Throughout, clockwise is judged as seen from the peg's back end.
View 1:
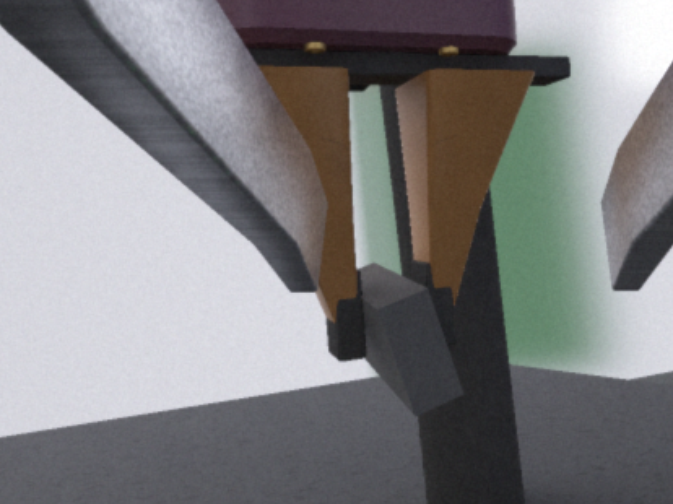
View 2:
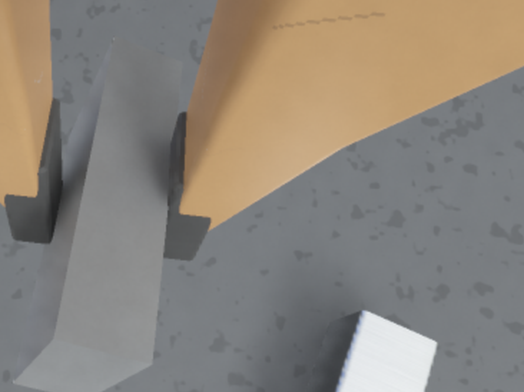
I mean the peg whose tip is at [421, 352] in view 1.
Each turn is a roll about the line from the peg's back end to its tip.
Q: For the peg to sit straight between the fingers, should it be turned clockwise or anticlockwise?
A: anticlockwise
